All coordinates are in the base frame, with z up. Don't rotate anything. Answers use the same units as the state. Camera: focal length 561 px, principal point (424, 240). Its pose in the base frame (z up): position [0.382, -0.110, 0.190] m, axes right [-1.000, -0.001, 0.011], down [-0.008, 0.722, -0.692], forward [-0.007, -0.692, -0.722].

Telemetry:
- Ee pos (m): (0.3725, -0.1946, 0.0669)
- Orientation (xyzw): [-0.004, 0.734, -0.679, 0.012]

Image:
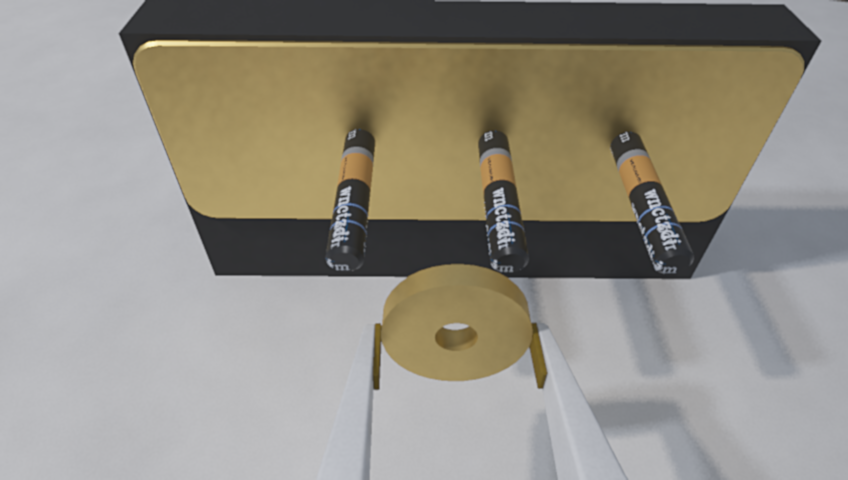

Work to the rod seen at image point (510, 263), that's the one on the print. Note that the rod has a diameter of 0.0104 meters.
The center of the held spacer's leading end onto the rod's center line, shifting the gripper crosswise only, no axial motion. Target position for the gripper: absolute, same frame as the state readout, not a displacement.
(0.3576, -0.1946, 0.0745)
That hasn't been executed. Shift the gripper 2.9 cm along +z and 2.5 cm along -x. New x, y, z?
(0.3475, -0.1946, 0.0959)
